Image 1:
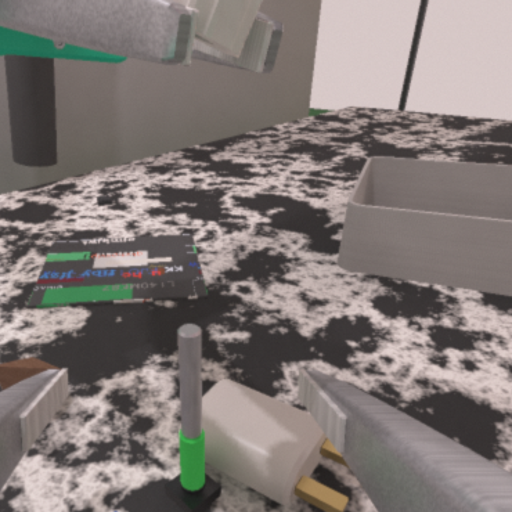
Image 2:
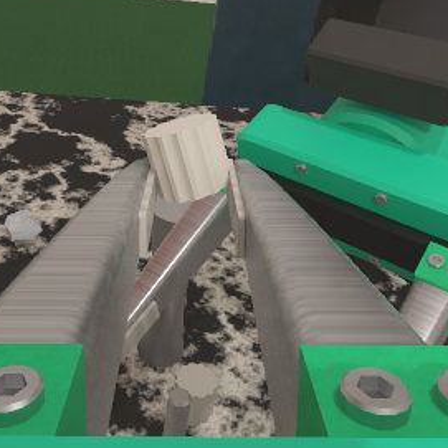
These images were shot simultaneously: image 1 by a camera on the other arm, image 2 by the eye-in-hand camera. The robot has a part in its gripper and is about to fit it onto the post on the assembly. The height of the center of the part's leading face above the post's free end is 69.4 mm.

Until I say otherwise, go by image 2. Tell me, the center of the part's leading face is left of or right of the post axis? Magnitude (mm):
4.1 mm left
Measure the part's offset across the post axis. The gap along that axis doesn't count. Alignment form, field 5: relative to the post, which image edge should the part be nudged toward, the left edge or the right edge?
Right edge
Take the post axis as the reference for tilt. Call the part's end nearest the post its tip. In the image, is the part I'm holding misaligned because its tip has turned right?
Yes
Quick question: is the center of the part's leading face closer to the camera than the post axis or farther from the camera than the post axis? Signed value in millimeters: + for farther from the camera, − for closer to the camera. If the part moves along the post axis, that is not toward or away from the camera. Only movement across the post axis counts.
-0.8
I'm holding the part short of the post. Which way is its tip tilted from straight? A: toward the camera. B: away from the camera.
A
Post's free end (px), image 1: x=189, y=329
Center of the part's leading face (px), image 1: x=198, y=36
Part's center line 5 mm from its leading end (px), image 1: x=208, y=9
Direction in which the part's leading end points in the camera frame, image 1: [-0.39, 0.81, 0.44]
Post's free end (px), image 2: x=180, y=395
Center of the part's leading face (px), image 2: x=196, y=187
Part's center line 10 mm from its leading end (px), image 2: x=185, y=149
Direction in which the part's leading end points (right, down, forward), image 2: [0.27, 0.95, 0.17]
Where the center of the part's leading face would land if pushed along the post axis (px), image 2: x=166, y=395
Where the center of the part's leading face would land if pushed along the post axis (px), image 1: x=200, y=323
